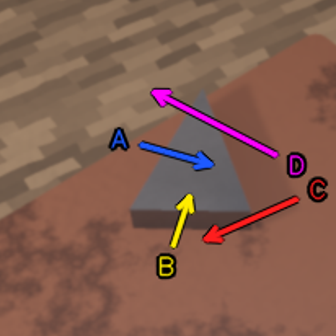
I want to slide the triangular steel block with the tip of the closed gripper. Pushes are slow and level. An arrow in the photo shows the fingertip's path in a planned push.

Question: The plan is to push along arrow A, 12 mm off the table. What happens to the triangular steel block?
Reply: It slides, and turns clockwise by about 30° (seen from above).
